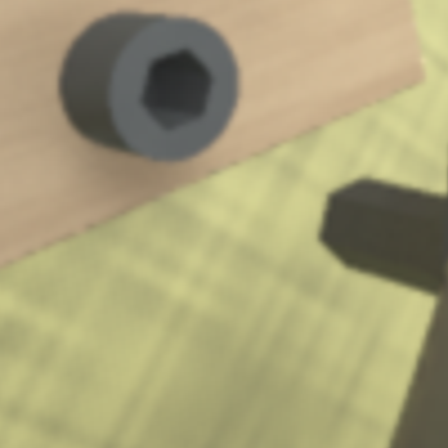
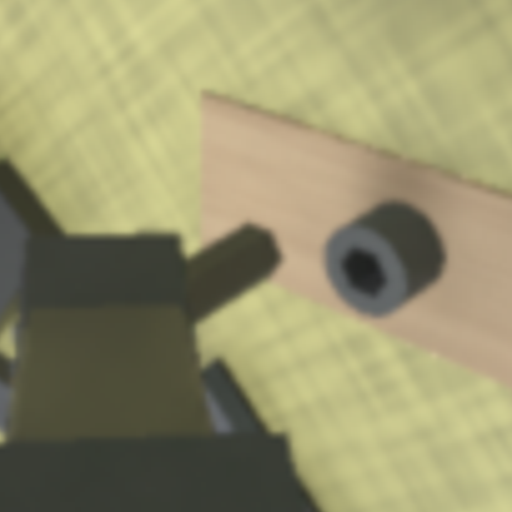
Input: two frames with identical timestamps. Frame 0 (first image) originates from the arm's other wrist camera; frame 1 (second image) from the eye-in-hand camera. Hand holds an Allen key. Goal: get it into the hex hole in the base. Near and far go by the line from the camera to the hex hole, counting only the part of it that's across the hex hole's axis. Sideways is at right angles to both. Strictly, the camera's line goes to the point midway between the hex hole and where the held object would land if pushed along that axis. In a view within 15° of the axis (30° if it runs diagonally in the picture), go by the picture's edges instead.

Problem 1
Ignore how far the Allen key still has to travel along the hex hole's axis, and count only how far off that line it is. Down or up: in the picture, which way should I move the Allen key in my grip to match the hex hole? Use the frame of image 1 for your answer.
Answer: up
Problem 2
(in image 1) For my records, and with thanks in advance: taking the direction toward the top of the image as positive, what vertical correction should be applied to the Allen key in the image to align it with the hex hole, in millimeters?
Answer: +9 mm
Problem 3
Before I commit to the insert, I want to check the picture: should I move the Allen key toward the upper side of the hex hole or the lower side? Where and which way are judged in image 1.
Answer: Move it toward the upper side in the picture.
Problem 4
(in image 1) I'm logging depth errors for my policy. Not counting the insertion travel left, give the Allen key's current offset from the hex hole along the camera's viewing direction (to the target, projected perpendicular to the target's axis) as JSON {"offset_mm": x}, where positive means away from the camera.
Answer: {"offset_mm": 9}
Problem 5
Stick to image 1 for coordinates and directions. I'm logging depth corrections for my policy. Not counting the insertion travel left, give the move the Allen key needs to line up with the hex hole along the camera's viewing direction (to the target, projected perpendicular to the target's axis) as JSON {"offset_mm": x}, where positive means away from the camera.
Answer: {"offset_mm": -9}
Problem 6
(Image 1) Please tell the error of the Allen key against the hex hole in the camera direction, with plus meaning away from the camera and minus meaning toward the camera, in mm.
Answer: +9 mm
